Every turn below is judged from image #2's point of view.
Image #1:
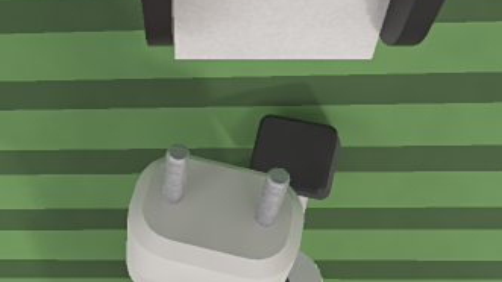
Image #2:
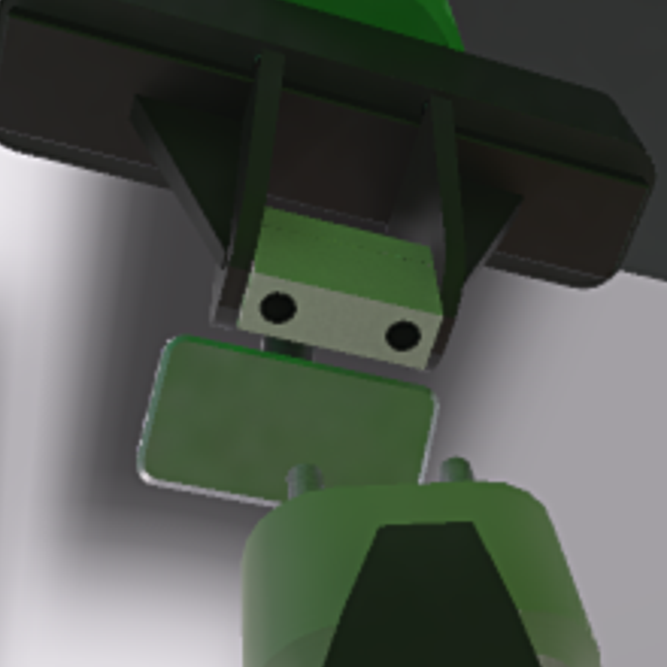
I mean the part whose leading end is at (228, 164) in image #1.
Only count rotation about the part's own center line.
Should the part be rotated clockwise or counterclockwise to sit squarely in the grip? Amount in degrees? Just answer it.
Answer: counterclockwise, 6°
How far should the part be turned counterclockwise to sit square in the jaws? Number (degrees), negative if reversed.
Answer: 6
